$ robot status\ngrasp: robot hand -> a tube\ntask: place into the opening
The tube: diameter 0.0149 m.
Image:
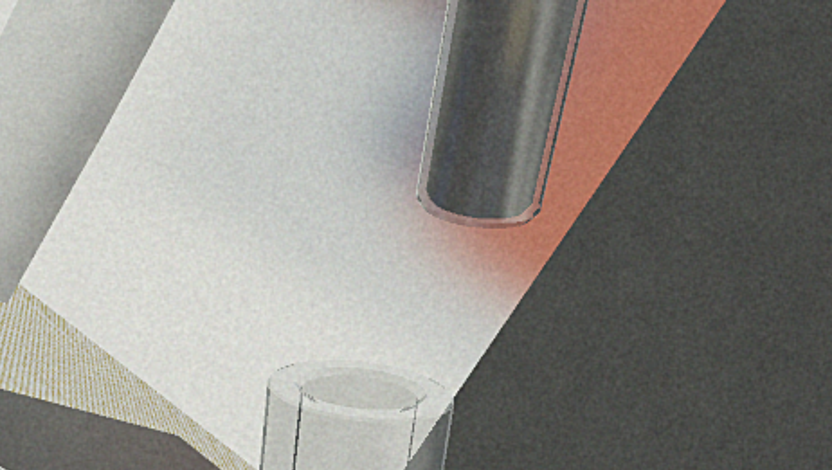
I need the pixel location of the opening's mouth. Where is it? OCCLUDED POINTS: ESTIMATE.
(359, 387)

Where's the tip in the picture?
(476, 208)

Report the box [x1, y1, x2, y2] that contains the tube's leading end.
[420, 189, 532, 228]

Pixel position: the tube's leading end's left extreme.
(420, 202)

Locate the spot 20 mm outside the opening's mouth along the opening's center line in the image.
(378, 240)

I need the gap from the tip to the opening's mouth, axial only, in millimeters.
25

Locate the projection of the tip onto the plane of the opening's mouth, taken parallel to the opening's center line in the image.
(445, 403)

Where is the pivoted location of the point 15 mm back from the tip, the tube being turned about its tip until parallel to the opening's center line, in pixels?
(496, 80)

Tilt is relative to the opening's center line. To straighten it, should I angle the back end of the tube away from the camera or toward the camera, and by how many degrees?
Away from the camera, 10.5 degrees

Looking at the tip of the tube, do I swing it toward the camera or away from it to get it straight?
Toward

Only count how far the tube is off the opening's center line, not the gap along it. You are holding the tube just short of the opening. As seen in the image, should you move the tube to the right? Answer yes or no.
No

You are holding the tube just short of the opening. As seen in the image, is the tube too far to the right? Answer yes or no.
Yes
